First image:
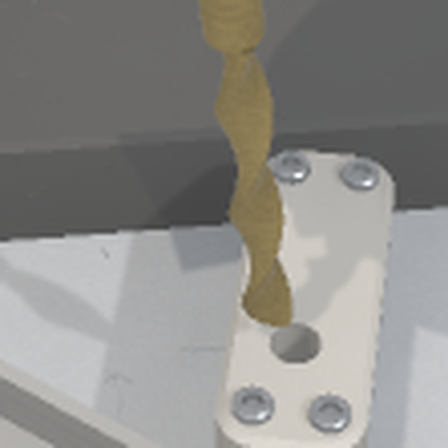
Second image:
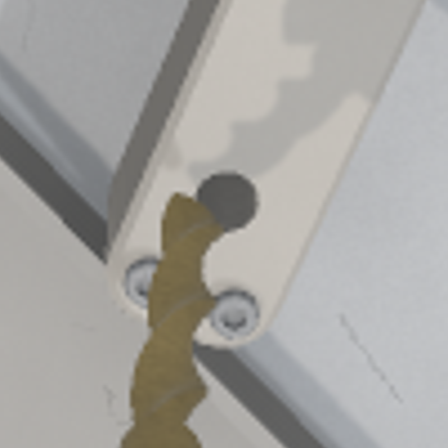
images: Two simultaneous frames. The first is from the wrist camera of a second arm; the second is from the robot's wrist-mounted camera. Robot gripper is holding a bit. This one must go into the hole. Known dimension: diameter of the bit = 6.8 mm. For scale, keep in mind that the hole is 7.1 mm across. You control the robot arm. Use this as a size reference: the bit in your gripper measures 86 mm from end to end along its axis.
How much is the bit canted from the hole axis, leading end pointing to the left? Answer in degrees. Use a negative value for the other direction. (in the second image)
-5
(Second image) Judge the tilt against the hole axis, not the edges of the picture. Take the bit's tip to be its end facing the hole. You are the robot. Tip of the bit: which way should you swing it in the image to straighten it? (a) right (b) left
b
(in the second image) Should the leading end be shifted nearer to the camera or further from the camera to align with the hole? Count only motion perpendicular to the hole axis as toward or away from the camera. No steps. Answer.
further
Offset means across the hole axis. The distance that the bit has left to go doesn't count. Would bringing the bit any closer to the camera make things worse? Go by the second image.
Yes
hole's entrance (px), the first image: (295, 343)
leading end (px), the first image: (268, 315)
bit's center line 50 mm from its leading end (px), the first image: (232, 16)
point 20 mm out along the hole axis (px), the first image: (299, 240)
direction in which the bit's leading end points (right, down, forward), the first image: [0.05, 0.52, 0.85]
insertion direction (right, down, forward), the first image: [-0.04, 0.55, 0.84]
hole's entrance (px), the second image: (226, 202)
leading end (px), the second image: (194, 215)
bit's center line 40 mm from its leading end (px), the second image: (168, 404)
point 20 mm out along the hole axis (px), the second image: (236, 281)
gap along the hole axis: 5.7 mm
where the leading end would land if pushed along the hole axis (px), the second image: (193, 194)
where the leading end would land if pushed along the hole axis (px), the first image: (267, 343)
